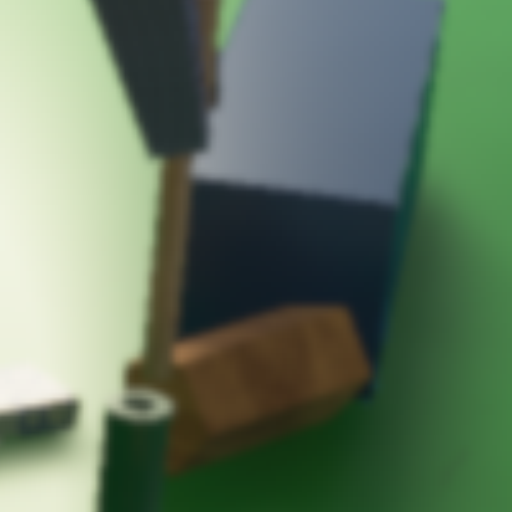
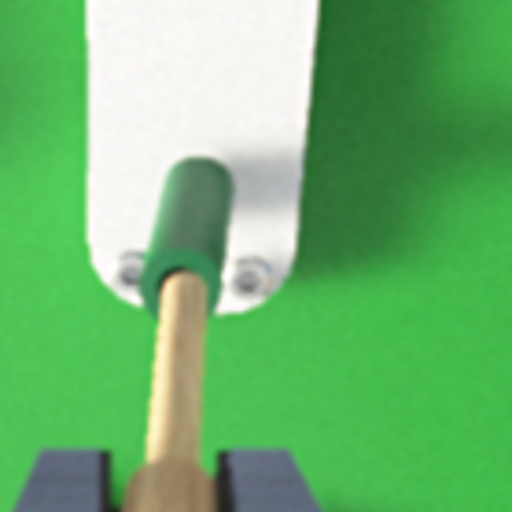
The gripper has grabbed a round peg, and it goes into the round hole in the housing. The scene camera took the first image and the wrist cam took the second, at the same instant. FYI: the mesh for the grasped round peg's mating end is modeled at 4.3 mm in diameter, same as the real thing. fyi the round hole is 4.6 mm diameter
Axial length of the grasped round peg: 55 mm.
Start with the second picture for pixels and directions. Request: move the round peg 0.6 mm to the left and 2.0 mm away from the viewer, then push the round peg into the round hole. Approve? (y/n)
No. Swing the round peg's back end 2° to the left, pivoting on its leading end. Then make that move, and slide it straight in.
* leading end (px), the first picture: (155, 375)
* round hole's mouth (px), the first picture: (138, 403)
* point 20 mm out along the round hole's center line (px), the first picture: (152, 265)
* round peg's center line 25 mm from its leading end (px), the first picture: (172, 203)
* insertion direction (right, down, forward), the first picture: [-0.08, 0.94, 0.34]
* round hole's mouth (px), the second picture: (180, 288)
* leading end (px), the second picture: (185, 291)
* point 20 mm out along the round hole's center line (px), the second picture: (164, 380)
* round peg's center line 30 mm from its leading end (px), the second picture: (174, 448)
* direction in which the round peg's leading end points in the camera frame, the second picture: [0.08, -0.58, 0.81]
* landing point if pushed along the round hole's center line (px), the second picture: (189, 271)
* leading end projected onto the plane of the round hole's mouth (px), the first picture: (152, 408)
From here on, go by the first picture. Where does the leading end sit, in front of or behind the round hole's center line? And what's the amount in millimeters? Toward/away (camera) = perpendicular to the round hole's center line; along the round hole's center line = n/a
in front, 1.0 mm
